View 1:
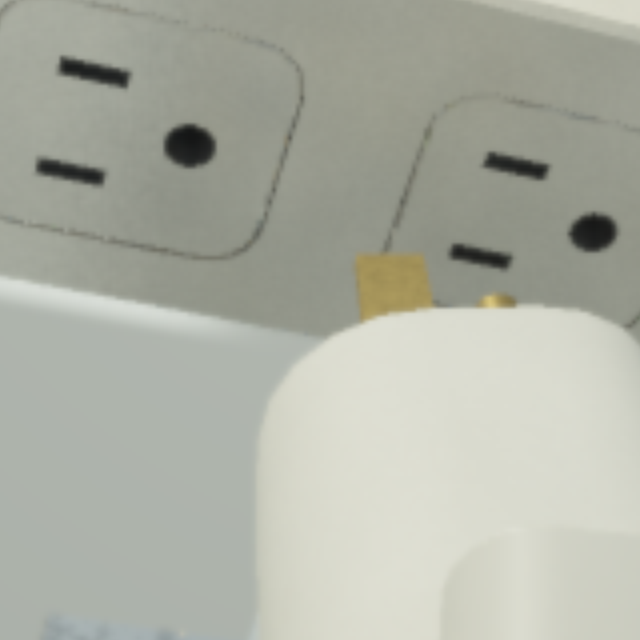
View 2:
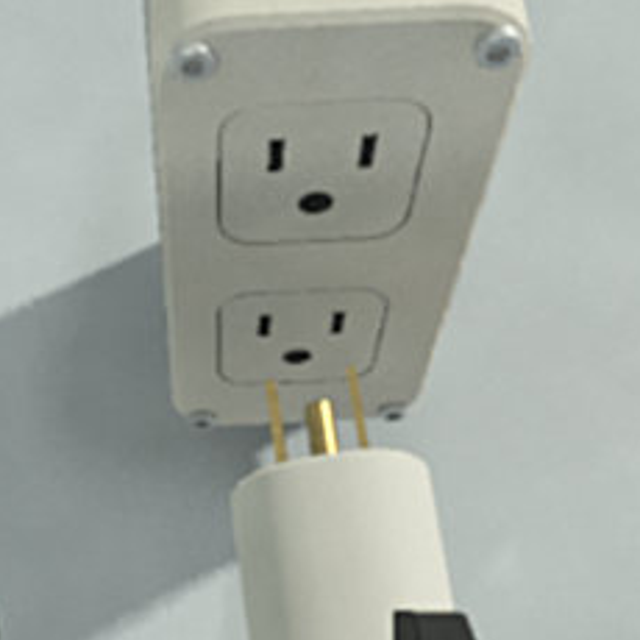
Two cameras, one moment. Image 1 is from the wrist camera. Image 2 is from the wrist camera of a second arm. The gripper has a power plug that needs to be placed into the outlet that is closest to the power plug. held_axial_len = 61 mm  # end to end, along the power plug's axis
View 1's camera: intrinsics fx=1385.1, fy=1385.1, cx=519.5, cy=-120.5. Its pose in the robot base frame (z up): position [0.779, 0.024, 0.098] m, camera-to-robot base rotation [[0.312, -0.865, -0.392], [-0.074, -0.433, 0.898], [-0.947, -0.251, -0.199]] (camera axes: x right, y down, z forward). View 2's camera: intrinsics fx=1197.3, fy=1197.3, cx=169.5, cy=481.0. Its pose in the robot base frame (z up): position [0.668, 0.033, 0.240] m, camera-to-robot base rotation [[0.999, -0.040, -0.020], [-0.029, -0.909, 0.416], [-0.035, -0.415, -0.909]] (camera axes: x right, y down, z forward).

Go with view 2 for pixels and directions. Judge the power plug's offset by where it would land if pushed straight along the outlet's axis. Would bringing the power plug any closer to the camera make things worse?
Yes
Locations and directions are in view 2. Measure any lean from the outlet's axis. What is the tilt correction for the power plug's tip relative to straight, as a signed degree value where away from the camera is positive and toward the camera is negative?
+6°
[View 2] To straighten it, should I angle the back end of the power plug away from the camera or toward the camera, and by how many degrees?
Toward the camera, 6 degrees
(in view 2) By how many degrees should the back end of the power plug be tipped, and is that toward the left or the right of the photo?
3°, toward the left.
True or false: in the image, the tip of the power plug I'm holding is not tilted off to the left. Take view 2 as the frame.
False
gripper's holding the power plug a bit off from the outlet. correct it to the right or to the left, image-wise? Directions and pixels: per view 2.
to the left
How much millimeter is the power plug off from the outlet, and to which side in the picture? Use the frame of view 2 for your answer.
1.8 mm to the right
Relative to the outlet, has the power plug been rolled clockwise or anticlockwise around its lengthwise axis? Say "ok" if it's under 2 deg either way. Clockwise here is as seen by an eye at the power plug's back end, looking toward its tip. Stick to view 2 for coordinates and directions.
anticlockwise
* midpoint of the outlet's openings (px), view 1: (542, 221)
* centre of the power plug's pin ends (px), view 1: (435, 311)
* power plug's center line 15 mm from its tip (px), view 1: (458, 429)
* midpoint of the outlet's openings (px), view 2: (299, 339)
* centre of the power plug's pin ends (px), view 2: (314, 391)
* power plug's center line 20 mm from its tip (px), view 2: (332, 509)
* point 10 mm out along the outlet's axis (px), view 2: (303, 389)
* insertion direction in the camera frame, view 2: [-0.03, -0.91, 0.42]
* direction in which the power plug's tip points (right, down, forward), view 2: [-0.10, -0.94, 0.33]
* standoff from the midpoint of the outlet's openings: 17.5 mm
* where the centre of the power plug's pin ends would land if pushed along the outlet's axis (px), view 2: (306, 300)
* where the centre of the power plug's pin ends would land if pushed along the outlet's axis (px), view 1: (432, 195)
